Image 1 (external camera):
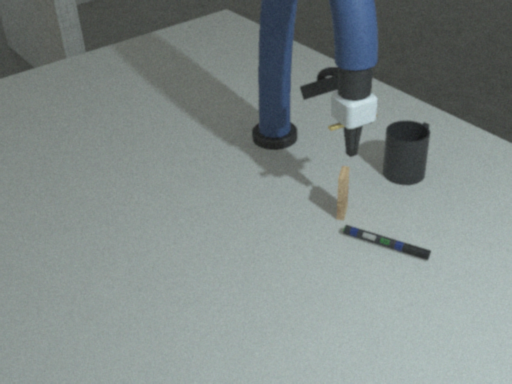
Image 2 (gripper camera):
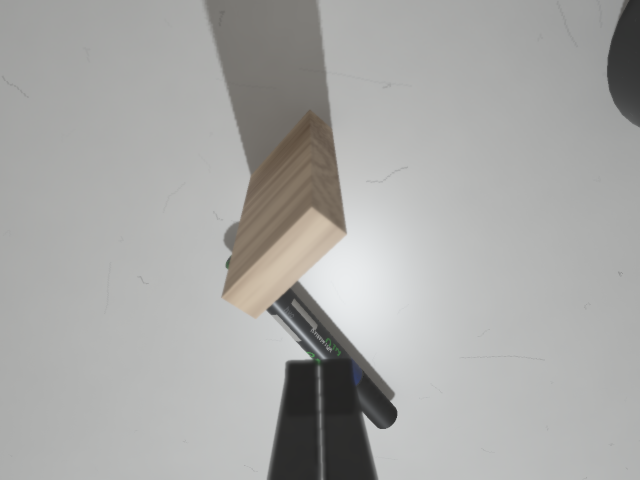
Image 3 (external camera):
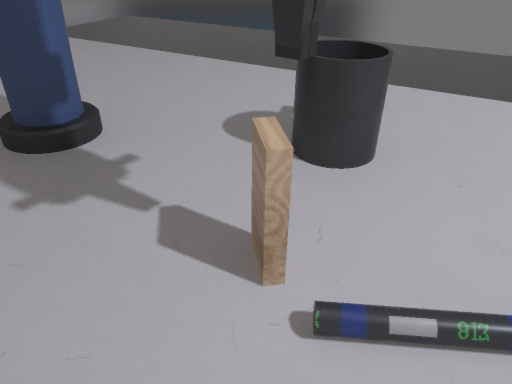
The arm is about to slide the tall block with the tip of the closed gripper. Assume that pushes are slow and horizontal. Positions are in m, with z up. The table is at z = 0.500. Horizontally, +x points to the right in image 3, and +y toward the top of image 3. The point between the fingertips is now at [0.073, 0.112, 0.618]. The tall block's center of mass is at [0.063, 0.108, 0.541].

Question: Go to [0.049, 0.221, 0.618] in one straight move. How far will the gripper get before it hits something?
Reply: All the way
